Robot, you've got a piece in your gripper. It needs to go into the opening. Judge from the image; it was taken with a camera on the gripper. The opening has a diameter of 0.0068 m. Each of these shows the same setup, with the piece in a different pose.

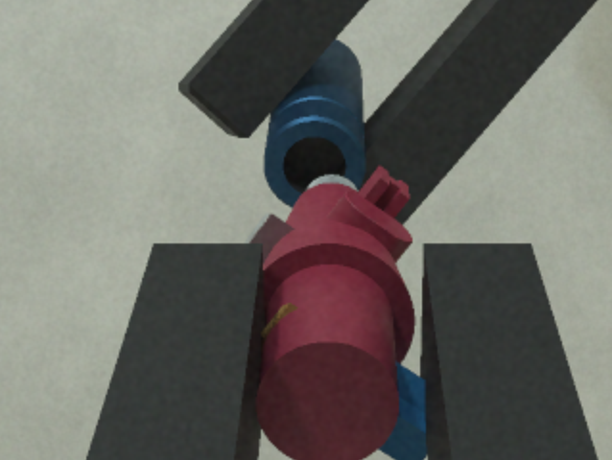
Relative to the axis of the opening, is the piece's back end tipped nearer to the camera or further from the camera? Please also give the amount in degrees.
0.0 deg
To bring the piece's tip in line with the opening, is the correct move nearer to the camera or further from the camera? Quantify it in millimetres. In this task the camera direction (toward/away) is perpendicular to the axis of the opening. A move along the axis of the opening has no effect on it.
Nearer, 1 mm
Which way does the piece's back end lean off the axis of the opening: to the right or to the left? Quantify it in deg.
0.0 deg
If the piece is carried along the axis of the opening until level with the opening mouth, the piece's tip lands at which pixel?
[332, 179]
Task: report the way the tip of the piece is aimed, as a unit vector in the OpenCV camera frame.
[-0.03, -0.41, 0.91]
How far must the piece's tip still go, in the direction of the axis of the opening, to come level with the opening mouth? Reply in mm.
7 mm

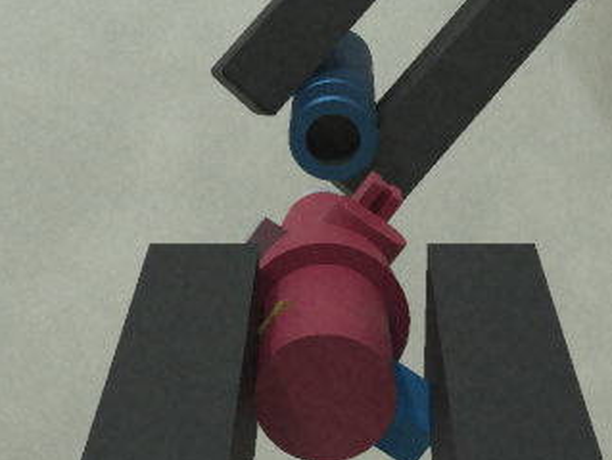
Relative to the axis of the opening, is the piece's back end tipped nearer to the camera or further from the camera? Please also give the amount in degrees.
Nearer, 2.3 deg
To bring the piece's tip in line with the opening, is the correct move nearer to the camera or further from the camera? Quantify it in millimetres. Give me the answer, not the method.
Further, 2 mm
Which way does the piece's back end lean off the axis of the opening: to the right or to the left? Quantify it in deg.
Right, 0.8 deg
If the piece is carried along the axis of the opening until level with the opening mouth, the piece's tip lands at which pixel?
[326, 125]
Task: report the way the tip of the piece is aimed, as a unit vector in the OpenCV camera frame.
[-0.04, -0.37, 0.93]
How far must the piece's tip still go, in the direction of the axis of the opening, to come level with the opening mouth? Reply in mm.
29 mm

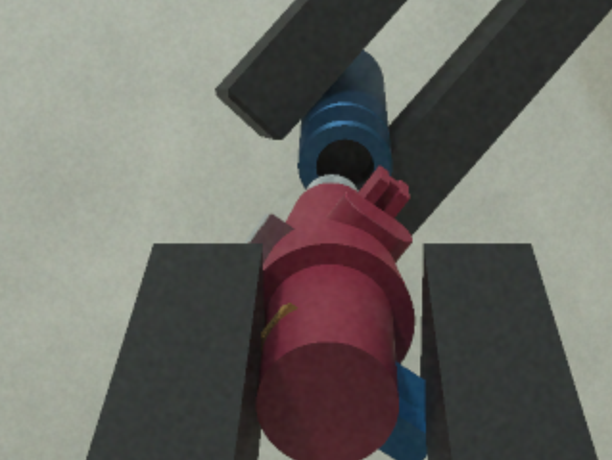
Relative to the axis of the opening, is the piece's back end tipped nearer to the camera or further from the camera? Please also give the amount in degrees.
Further, 0.1 deg
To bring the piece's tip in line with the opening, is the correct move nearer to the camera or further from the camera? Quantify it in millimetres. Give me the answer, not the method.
Further, 3 mm
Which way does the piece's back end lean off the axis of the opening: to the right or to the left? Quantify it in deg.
Left, 0.2 deg
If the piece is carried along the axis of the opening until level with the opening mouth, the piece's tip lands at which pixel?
[332, 144]
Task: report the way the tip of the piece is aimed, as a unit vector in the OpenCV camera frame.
[-0.03, -0.41, 0.91]
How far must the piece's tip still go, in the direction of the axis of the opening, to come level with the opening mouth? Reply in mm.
19 mm

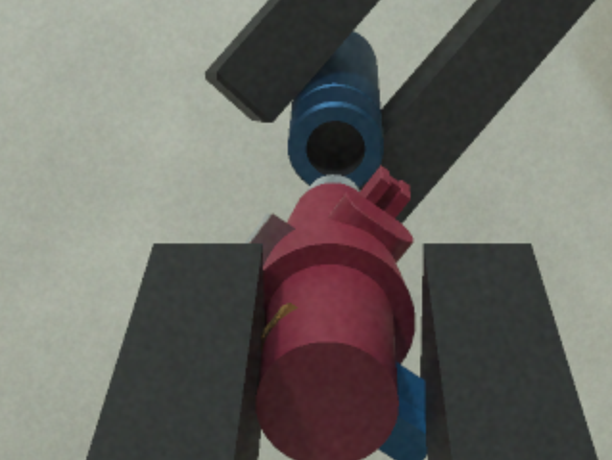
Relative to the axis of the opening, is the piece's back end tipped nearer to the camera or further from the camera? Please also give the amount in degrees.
0.0 deg
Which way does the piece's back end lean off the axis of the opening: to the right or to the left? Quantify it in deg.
Left, 0.3 deg
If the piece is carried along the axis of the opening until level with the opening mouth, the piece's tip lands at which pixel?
[334, 149]
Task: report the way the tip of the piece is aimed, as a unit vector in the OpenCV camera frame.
[-0.02, -0.41, 0.91]
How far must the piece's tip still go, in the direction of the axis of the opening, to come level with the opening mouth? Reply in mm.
17 mm

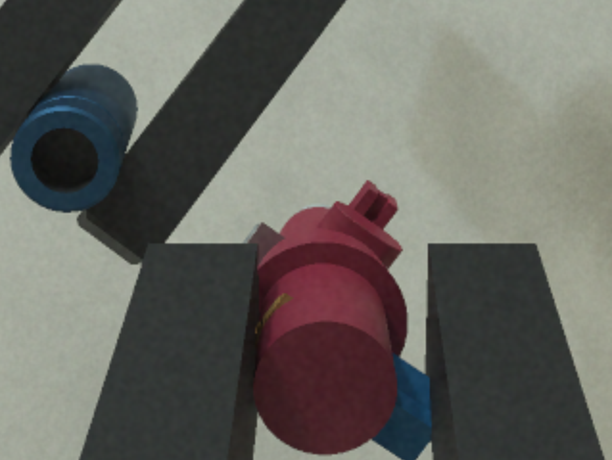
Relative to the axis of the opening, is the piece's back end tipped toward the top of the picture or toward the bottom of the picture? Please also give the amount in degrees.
Down, 2.1 deg
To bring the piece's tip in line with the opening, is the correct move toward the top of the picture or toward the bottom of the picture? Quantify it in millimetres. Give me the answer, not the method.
Up, 8 mm
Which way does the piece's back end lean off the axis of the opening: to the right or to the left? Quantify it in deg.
Left, 2.9 deg
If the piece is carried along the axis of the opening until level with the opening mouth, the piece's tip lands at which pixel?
[316, 227]
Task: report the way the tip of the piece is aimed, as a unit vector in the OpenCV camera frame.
[-0.06, -0.31, 0.95]
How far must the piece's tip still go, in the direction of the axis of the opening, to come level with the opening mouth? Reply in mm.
Unclear from nearly end-on: roughly 0 to 4 mm. A look from the side would settle it.

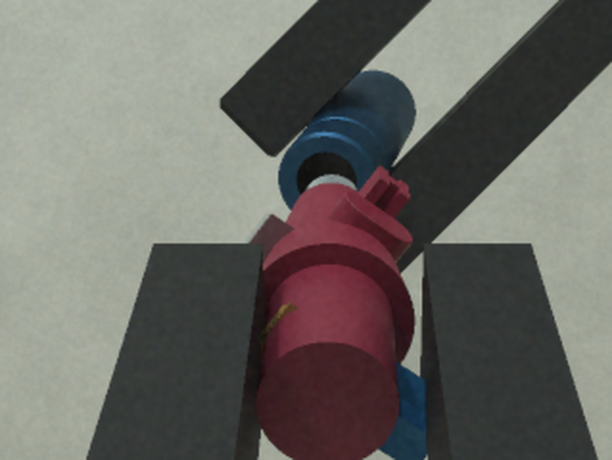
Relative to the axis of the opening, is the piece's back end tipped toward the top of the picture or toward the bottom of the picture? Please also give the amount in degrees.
Down, 4.3 deg
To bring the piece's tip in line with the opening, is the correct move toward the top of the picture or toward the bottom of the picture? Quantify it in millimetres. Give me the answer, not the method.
0 mm
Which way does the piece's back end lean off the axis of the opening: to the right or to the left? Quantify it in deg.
Right, 9.7 deg
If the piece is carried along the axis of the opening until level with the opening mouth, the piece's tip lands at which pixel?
[345, 179]
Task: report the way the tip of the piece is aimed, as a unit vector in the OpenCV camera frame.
[-0.03, -0.41, 0.91]
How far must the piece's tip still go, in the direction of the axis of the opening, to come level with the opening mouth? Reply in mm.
8 mm

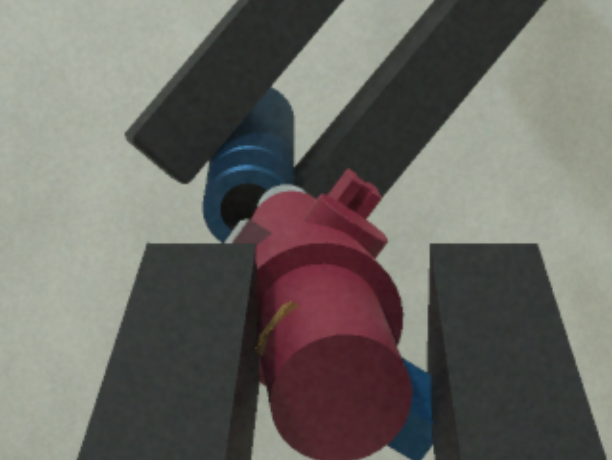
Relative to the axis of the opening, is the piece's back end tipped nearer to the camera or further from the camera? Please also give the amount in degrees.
Nearer, 2.3 deg
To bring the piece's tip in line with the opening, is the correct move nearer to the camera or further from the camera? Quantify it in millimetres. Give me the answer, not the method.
Further, 8 mm
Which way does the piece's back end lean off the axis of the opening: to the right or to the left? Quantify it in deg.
Right, 5.8 deg
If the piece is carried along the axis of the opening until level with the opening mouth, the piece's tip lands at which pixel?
[285, 145]
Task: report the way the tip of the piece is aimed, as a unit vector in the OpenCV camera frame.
[-0.16, -0.38, 0.91]
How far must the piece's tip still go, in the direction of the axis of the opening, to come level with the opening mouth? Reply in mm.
22 mm

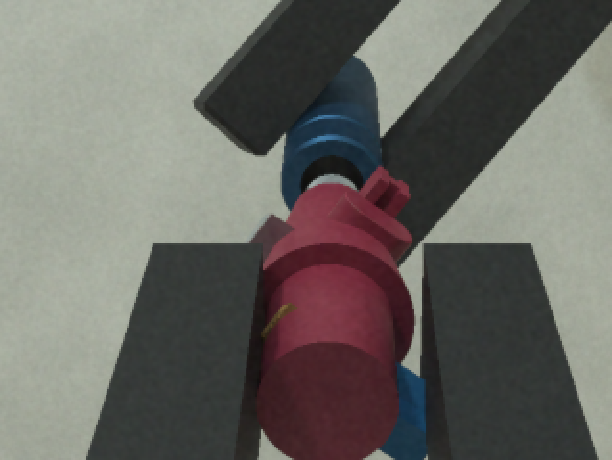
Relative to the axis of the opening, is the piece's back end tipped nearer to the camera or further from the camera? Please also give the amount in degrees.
0.0 deg
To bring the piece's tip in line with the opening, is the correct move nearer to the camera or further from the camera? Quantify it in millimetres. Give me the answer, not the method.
0 mm
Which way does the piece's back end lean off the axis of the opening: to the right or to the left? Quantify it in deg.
0.0 deg
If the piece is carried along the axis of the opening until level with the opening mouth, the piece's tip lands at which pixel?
[332, 185]
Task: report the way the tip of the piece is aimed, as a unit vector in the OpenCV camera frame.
[-0.03, -0.41, 0.91]
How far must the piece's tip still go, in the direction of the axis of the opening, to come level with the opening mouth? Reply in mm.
5 mm
